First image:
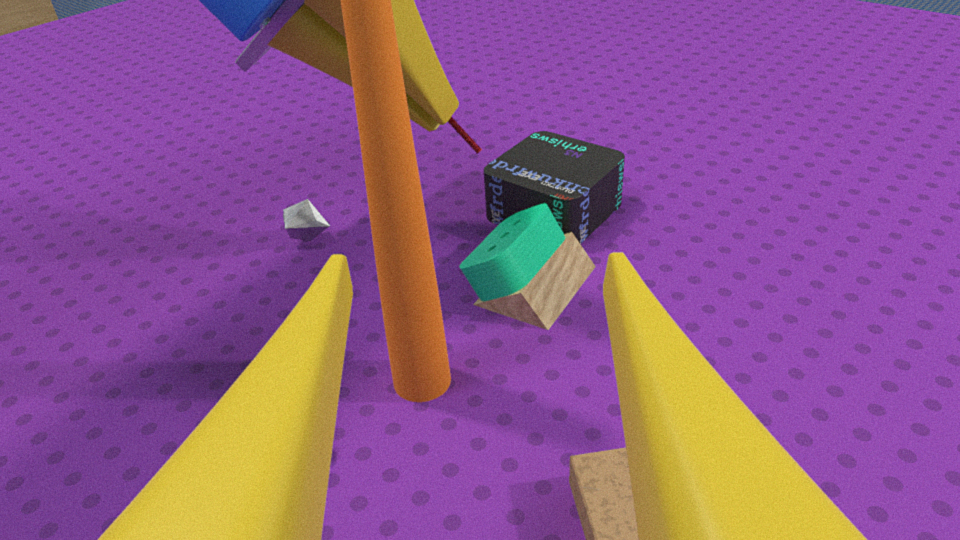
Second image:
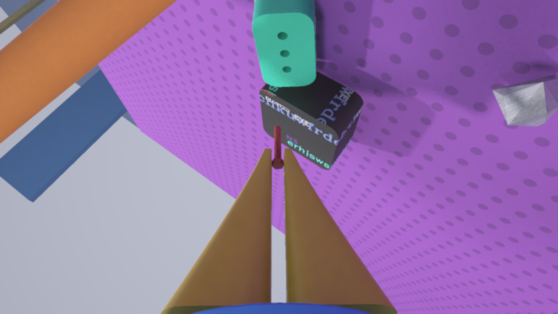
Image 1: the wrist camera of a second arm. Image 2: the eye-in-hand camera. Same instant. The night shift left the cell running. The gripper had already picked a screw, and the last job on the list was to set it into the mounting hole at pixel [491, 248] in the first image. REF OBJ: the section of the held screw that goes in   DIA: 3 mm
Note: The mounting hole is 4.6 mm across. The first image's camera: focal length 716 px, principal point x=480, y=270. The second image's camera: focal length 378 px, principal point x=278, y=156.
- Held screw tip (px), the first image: x=479, y=151
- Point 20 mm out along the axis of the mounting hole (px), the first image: x=465, y=206
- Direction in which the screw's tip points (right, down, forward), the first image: [0.66, 0.66, 0.35]
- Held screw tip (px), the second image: x=277, y=127
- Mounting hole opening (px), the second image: x=282, y=35
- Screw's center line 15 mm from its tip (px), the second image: x=277, y=152
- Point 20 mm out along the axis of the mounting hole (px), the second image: x=280, y=71
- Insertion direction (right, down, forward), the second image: [0.05, -0.87, 0.49]
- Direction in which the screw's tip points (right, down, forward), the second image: [-0.01, -0.74, 0.67]
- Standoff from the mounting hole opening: 33.9 mm
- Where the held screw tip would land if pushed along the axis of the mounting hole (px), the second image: x=281, y=69
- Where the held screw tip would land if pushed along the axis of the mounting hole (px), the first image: x=520, y=221
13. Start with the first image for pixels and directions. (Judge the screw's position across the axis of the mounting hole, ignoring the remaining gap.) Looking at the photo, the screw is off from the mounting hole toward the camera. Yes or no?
No
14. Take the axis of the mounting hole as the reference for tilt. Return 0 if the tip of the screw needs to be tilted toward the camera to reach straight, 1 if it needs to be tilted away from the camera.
0
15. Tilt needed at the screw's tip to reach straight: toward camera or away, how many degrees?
Toward, 6°
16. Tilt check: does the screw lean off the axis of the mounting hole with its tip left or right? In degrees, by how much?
12° right
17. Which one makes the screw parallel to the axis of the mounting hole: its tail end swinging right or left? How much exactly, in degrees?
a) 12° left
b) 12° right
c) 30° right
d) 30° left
b
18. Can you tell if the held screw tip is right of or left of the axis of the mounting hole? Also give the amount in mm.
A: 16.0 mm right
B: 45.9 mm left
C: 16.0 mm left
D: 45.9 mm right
A
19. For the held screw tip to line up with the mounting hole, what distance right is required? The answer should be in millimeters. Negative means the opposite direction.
-16.0
